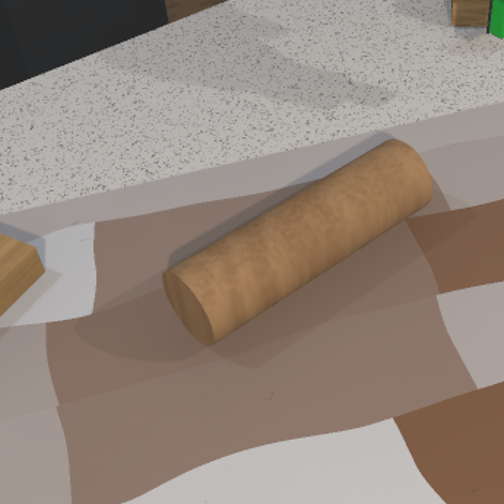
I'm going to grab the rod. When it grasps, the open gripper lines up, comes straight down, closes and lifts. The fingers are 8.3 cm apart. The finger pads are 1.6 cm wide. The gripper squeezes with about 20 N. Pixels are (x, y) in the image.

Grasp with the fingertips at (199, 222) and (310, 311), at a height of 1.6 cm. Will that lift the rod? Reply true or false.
true
